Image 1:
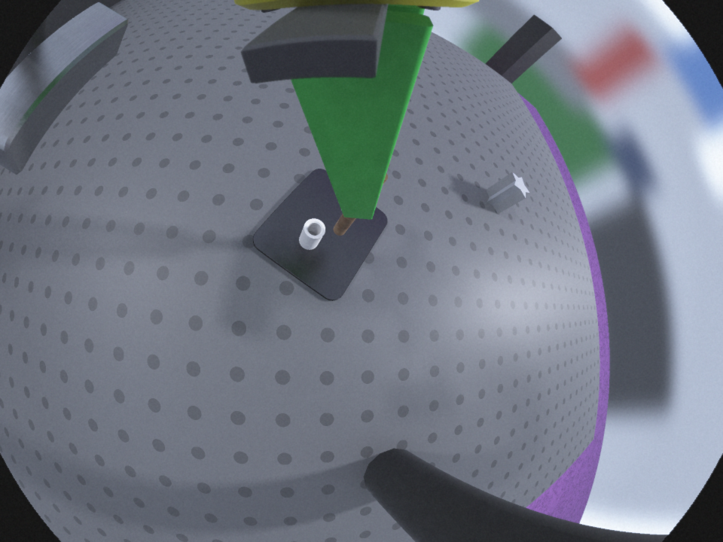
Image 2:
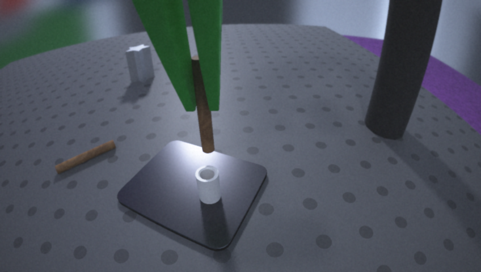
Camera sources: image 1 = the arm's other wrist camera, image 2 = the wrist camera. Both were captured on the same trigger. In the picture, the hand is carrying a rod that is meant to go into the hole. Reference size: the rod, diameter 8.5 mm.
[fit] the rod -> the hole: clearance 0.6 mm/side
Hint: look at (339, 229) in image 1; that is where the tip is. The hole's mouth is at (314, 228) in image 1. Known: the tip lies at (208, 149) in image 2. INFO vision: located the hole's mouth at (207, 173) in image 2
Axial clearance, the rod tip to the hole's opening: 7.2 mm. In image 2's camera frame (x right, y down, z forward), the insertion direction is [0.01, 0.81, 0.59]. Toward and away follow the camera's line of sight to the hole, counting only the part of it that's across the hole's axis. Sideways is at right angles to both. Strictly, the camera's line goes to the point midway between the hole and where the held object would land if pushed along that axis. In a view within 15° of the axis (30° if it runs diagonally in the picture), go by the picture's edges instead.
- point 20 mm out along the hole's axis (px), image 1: (321, 215)
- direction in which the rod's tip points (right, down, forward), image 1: [-0.37, 0.27, 0.89]
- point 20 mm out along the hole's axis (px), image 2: (203, 149)
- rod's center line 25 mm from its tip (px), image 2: (204, 118)
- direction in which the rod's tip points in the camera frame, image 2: [0.01, 0.80, 0.59]
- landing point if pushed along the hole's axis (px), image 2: (209, 157)
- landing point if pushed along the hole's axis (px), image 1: (336, 233)

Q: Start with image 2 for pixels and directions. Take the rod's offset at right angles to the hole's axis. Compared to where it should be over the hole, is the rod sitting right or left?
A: right

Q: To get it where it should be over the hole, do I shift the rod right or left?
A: left

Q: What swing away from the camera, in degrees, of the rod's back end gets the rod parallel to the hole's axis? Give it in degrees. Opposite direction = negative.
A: 0

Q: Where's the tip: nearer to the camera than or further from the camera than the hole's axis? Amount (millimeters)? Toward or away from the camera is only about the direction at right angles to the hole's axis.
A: 15.5 mm further

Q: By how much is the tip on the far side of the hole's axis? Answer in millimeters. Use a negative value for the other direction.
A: +15.5

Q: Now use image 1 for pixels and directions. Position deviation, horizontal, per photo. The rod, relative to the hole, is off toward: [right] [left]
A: Right

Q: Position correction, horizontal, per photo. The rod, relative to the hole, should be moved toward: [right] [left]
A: Left
